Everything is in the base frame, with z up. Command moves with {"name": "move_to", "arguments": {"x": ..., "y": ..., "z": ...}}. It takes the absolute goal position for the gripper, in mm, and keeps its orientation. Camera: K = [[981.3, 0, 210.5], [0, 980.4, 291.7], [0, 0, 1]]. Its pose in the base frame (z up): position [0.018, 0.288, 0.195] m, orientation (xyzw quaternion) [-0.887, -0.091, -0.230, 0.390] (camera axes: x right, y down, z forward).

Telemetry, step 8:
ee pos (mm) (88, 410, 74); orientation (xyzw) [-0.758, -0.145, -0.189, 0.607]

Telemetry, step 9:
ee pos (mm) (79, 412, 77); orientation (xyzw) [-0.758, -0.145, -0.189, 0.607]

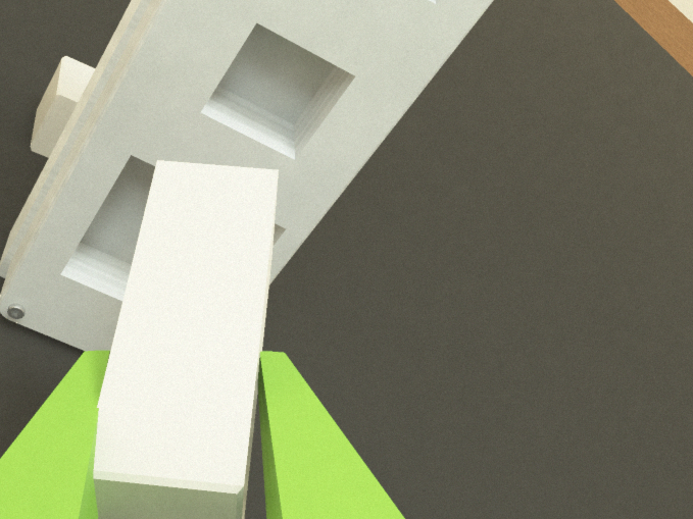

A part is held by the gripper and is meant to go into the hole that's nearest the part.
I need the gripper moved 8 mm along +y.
{"name": "move_to", "arguments": {"x": 79, "y": 420, "z": 77}}
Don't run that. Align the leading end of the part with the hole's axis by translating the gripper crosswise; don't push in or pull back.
{"name": "move_to", "arguments": {"x": 84, "y": 412, "z": 94}}
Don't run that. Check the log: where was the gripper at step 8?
(88, 410, 74)
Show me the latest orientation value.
[-0.758, -0.145, -0.189, 0.607]
